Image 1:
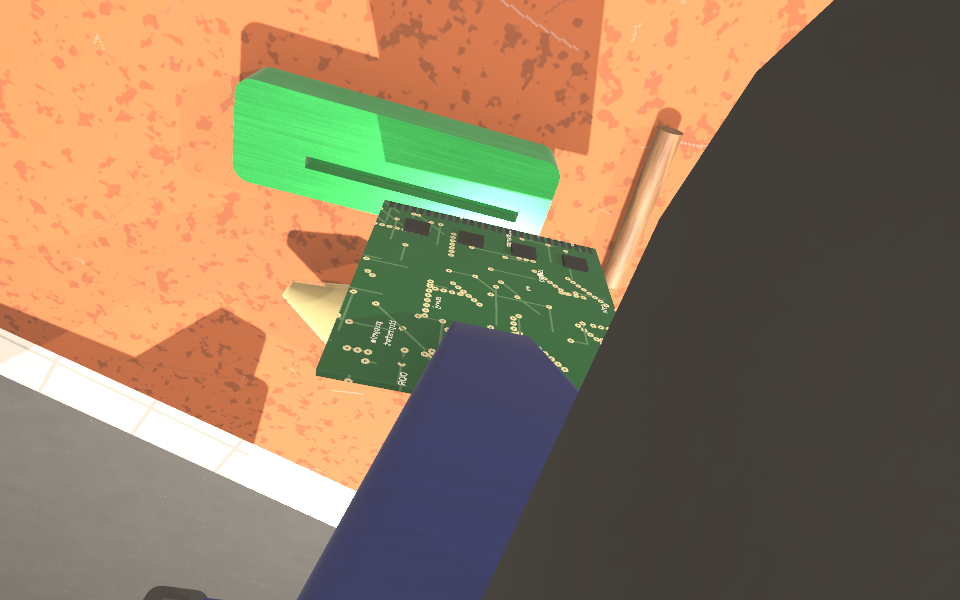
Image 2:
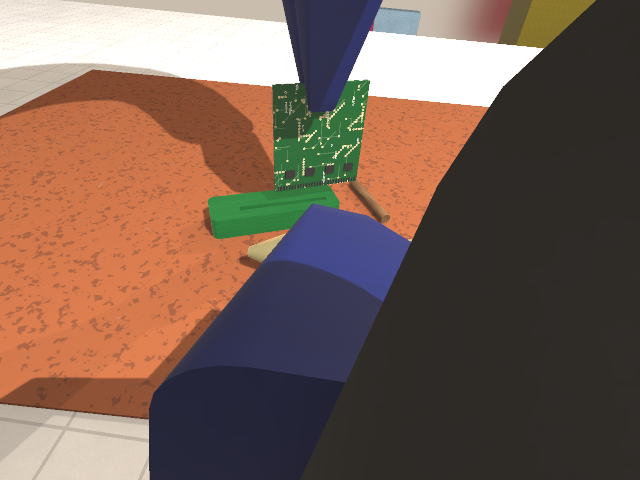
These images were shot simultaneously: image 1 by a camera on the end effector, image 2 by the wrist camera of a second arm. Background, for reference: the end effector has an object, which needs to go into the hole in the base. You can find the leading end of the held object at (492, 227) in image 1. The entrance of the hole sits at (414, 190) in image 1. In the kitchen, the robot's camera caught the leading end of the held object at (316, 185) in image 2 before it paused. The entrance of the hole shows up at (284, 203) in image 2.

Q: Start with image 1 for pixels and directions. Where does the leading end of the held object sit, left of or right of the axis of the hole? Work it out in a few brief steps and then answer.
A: Leading end at (492, 227), hole at (414, 190)
Gap along the axis ≈ 11.1 mm
Pushed straight in, it lands at (491, 210)
Its miss has a component of 79.1 px right
Scale that way ≈ 3.44 px/mm
Offset = 79.1 / 3.44 = 23.0 mm
So: right

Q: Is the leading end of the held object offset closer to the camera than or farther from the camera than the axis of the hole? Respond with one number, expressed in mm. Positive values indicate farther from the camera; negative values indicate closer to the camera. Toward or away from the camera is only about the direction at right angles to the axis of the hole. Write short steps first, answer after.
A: Image 1: leading end at (492, 227), hole at (414, 190)
Image 2: leading end at (316, 185), hole at (284, 203)
Let g be the gap along the axis, d the offset away from image 1's camera, and s the offset to the right in image 1
s ≈ 23.0 mm
In image 1 it looks 3.3 mm out along the axis: 0.4 g + 0.9 d - 0.16 s = 3.3
In image 2 it looks 12.5 mm out along the axis: 0.83 g - 0.52 d + 0.21 s = 12.5
Solving: g = 11.0 mm, d = 2.9 mm
So: 2.9

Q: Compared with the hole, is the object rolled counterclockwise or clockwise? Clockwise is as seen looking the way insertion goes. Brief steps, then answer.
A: Across its leading end, its midline runs from (387, 202) to (591, 250)
Matched to the hole, that would run from (388, 199) to (590, 252)
So it's rolled about 2° counterclockwise
So: counterclockwise

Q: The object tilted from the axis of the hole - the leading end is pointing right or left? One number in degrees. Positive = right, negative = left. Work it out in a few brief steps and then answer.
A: Leading end at (492, 227)
30 mm back along its center line: (492, 284)
If it were straight, that would be at (493, 284)
The difference has a component of 1.2 px left
At about 4.28 px/mm, that's 1.2 / 4.28 = 0.3 mm
Its back end leans asin(0.3 / 30) = 1° that way, so its leading end points right
So: 1
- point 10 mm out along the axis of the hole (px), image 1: (410, 204)
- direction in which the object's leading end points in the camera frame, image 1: [0.01, -0.55, 0.83]
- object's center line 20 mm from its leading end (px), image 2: (318, 159)
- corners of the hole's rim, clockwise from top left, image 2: (239, 207), (325, 196), (326, 199), (240, 210)
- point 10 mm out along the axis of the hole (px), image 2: (284, 191)
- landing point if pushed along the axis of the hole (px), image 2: (315, 199)
